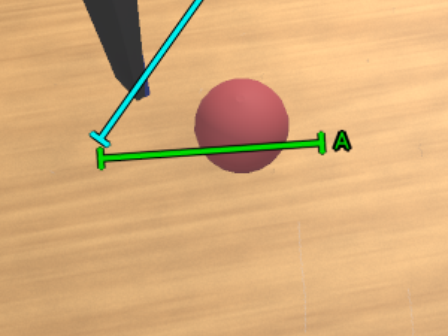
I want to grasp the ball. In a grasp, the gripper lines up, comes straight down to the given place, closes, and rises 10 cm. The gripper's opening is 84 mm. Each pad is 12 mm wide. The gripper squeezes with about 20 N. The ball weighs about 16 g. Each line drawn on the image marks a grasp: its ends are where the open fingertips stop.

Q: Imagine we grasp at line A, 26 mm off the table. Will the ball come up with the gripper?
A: No
